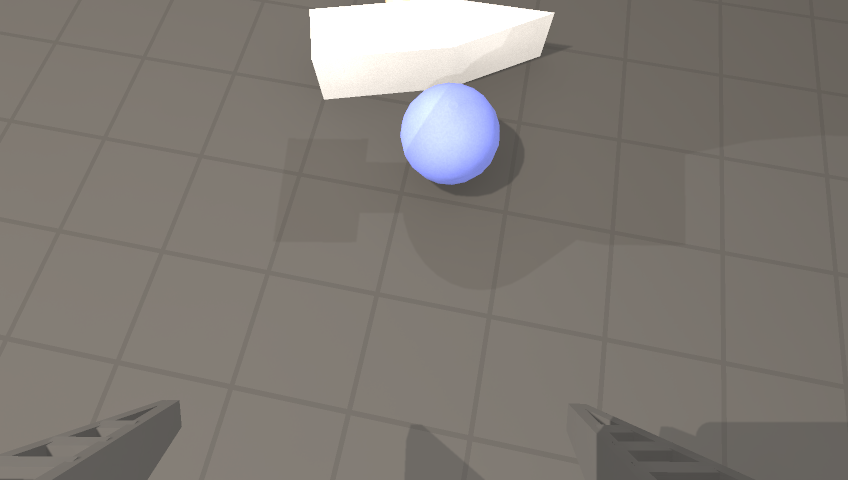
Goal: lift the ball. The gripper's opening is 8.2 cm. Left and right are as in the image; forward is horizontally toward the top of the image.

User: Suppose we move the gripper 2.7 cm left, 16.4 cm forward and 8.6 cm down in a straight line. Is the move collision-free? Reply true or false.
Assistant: false
